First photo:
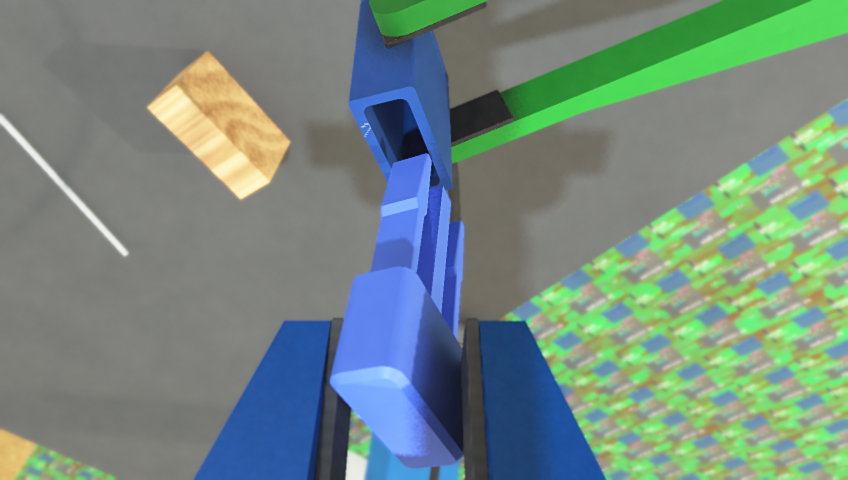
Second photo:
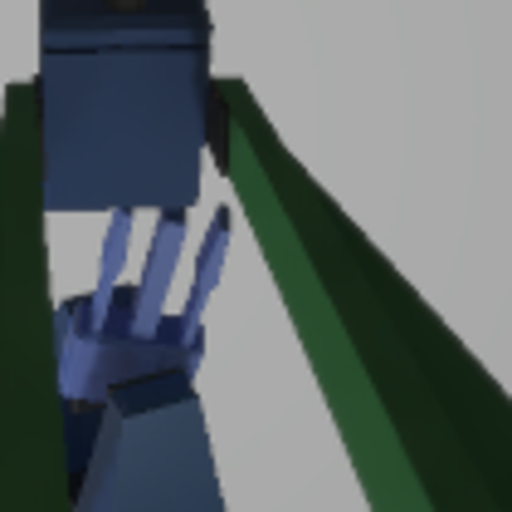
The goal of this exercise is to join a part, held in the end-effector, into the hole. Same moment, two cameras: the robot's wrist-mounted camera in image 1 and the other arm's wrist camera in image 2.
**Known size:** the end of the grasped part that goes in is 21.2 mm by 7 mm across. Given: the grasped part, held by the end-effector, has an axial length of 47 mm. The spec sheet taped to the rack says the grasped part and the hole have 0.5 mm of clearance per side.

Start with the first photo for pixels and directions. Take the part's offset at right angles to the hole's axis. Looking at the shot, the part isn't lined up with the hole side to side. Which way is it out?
Right
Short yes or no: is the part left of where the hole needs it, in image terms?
No
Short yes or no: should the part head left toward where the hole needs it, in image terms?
Yes
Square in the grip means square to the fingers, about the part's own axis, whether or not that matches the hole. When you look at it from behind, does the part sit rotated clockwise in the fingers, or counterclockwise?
counterclockwise
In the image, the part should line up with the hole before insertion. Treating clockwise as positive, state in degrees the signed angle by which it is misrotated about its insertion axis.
-6.2°
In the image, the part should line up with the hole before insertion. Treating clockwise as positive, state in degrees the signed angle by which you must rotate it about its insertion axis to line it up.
+6.2°
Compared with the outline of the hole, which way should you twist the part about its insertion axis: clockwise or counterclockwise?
Twist it clockwise.
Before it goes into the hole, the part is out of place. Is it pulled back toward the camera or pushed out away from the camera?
Pushed out
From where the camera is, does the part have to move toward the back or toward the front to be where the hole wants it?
front
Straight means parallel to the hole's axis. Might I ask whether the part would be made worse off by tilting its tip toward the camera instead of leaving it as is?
No
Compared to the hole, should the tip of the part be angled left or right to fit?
Left.
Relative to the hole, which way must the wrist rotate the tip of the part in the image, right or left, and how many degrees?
Left, 5.3 degrees
